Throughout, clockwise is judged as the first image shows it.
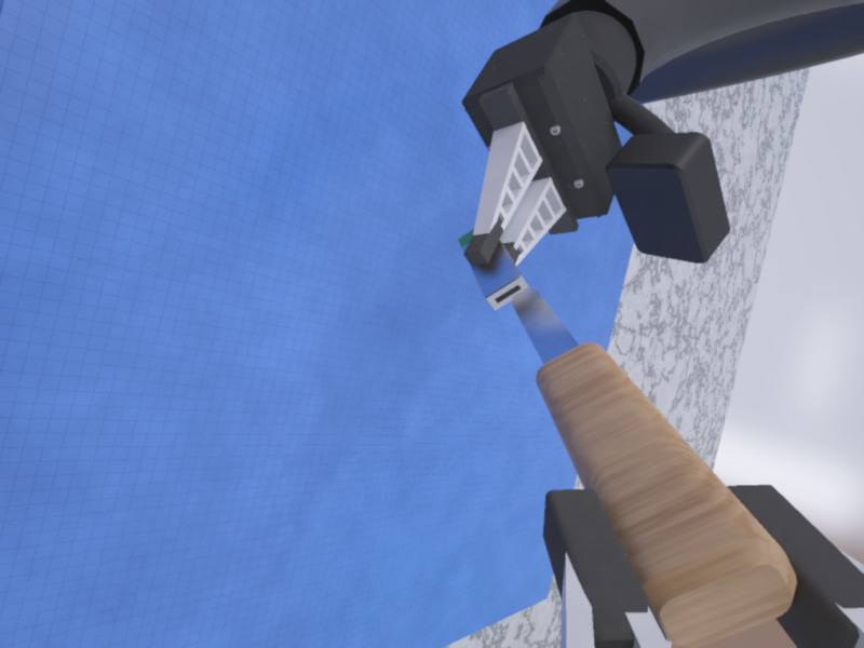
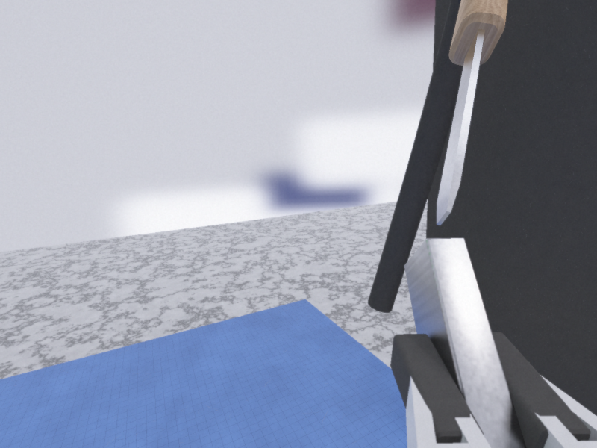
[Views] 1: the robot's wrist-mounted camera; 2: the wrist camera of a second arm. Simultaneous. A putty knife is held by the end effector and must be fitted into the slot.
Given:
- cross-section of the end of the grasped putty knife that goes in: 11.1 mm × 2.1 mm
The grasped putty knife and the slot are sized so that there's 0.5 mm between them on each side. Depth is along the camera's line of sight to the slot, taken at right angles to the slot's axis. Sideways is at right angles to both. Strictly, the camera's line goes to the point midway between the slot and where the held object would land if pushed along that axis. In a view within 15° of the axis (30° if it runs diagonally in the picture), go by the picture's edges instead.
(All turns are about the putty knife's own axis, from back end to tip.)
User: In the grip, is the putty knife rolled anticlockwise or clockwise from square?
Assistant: anticlockwise
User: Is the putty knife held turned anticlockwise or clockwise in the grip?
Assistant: anticlockwise
